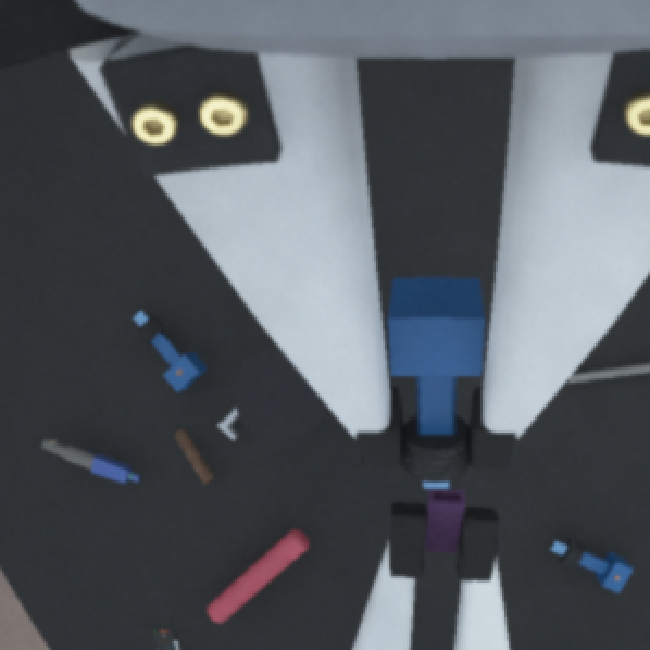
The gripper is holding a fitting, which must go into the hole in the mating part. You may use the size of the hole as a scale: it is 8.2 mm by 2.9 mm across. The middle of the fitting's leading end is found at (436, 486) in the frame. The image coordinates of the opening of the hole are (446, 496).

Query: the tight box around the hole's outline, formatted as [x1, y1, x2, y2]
[433, 492, 460, 501]
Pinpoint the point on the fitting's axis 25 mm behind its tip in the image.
(436, 414)
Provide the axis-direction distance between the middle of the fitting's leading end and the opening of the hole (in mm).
12.0
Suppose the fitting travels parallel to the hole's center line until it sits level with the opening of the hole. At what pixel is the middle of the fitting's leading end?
(432, 514)
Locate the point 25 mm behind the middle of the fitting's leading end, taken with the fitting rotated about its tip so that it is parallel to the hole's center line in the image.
(445, 417)
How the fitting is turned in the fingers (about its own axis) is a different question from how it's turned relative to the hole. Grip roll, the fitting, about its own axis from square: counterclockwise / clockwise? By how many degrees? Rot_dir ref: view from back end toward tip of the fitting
Unclear from this view: somewhere between 16° clockwise and 12° counterclockwise. A closer look or another angle would help.
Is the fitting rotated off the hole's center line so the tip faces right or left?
Right
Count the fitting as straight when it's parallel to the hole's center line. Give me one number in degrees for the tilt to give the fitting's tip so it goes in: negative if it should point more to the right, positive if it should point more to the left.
+5°
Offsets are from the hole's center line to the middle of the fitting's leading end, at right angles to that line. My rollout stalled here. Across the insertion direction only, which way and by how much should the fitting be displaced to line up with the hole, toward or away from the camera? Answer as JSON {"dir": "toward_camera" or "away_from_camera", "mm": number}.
{"dir": "away_from_camera", "mm": 7.6}
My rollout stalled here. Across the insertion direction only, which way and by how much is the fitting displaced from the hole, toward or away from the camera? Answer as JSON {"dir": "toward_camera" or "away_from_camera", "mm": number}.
{"dir": "toward_camera", "mm": 7.6}
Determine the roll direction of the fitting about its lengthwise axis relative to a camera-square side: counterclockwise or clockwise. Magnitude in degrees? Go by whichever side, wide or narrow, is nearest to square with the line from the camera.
Can't tell exactly from this view: somewhere between 16° clockwise and 13° counterclockwise. A closer look or another angle would help.
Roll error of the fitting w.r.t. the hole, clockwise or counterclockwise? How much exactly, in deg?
Can't tell exactly from this view: probably between 15° clockwise and 14° counterclockwise. I'd look again from closer, or from another side.
